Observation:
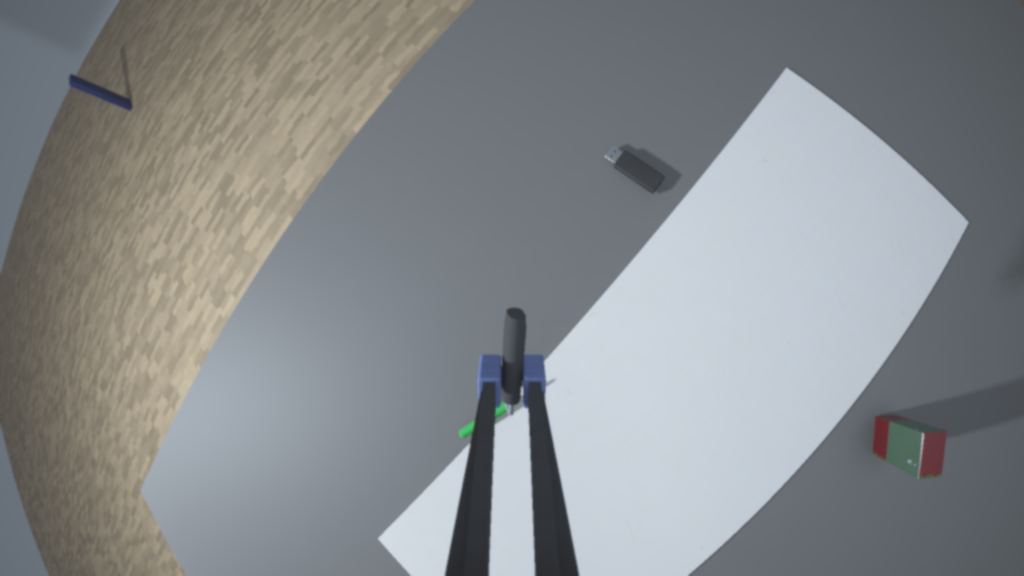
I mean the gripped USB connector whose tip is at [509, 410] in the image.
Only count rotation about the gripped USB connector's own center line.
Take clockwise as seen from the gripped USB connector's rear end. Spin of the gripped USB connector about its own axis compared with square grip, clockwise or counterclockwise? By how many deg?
counterclockwise, 15.0°
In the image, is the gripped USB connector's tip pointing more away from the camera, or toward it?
away
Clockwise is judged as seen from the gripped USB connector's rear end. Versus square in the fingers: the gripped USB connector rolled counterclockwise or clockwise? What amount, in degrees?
counterclockwise, 15.0°
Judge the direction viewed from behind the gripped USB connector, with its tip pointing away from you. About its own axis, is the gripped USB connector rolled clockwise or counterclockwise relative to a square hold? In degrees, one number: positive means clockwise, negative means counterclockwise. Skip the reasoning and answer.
-15.0
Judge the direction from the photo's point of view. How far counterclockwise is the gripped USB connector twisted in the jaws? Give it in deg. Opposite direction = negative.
15.0
